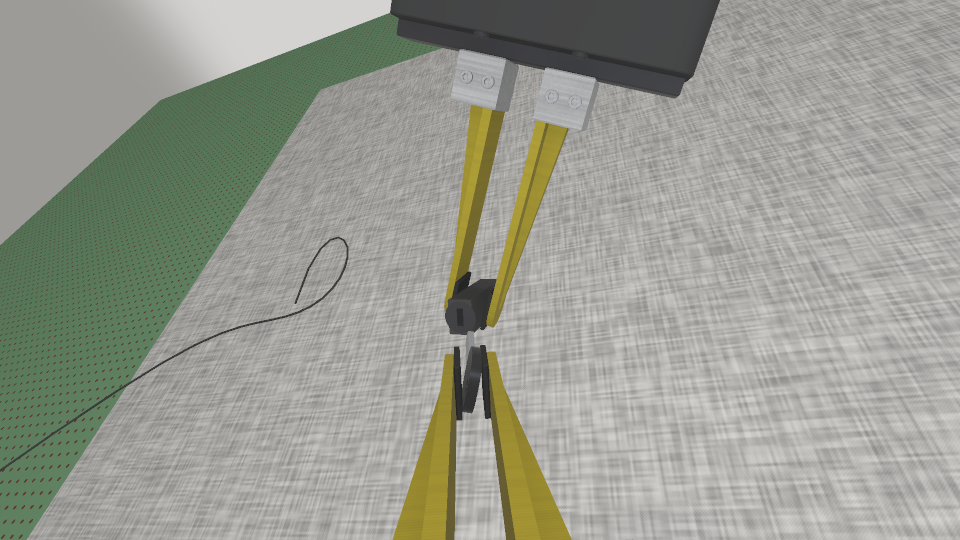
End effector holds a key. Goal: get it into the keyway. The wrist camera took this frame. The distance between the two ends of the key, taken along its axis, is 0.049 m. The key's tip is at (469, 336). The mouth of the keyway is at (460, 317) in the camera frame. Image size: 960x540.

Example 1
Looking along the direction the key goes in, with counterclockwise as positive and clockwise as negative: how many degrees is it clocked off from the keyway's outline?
-14°

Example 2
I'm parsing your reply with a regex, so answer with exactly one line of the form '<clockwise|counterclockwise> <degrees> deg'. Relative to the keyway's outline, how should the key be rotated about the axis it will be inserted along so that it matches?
counterclockwise 14 deg

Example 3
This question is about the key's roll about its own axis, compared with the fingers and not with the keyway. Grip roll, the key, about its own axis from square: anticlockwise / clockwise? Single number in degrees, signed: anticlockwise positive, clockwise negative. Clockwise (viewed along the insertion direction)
-14

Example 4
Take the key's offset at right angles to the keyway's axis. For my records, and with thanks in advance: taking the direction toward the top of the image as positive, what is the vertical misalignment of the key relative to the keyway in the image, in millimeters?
-7.4 mm

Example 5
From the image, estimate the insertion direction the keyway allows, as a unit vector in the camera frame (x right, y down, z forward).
[0.30, -0.18, 0.94]

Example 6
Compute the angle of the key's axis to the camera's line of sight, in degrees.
19

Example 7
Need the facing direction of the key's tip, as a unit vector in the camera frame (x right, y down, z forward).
[-0.04, -0.19, 0.98]

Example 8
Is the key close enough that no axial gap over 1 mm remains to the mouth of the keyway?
Yes

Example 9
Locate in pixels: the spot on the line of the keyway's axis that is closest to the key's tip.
(459, 317)

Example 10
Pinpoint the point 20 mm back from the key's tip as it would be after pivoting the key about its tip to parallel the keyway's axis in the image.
(450, 354)

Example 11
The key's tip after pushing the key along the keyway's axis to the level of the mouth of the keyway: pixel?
(469, 336)

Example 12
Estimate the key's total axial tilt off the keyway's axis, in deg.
20
